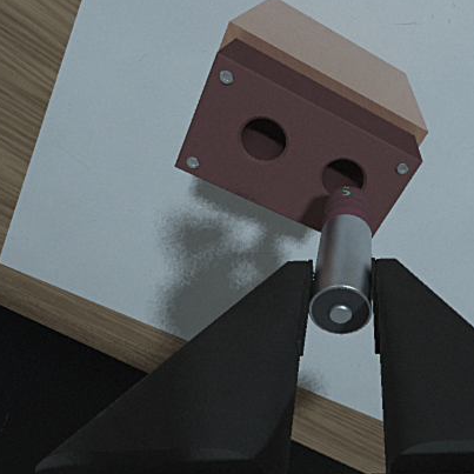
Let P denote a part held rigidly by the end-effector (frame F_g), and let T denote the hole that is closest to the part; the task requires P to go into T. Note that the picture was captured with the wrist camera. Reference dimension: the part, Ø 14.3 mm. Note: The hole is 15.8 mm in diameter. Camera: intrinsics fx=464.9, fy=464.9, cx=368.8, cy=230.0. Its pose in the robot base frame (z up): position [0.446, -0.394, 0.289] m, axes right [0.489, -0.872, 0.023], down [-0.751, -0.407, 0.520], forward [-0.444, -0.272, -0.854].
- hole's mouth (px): (342, 180)
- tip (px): (348, 206)
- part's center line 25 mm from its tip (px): (345, 250)
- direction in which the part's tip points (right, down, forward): [0.00, -0.51, 0.86]
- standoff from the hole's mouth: 27.3 mm
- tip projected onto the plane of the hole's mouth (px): (349, 170)
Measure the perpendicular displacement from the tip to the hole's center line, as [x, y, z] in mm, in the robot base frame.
[-4.7, 0.4, 0.0]
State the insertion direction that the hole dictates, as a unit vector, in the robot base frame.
[0.00, 0.00, -1.00]
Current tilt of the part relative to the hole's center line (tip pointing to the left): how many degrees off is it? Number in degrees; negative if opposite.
-1
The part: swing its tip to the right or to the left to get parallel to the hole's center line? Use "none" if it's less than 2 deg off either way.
none
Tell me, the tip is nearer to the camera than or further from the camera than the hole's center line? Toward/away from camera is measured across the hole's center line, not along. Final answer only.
nearer
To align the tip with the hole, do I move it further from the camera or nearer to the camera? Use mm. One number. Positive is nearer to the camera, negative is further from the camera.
-4.0
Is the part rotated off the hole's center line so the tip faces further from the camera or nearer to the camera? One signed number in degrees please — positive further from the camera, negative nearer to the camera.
0
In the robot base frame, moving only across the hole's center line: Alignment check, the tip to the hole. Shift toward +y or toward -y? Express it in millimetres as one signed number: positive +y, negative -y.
0.4
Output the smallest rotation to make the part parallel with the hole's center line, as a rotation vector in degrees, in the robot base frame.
[1, 0, 0]
